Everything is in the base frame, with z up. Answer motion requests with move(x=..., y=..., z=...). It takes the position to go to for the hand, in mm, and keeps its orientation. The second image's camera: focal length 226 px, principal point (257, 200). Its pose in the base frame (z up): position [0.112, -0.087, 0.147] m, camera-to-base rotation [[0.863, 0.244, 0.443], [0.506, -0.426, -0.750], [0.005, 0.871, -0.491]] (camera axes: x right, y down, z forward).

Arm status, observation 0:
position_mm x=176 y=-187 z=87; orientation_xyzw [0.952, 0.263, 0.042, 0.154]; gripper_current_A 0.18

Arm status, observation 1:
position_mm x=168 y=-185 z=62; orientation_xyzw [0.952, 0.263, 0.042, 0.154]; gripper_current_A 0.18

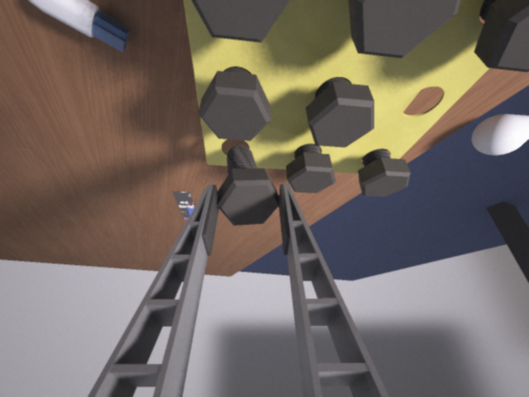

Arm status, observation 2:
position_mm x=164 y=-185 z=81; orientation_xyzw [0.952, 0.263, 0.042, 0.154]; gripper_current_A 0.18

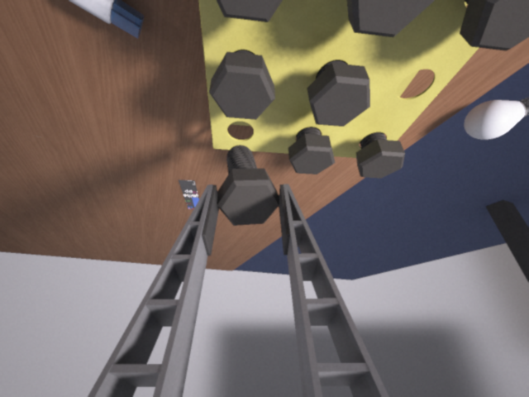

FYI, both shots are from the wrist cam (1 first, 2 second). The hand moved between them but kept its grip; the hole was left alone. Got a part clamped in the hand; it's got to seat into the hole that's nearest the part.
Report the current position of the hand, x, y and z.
x=164 y=-185 z=81
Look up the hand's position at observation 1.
x=168 y=-185 z=62
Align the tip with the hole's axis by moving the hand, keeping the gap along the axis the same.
move(x=163, y=-184, z=81)
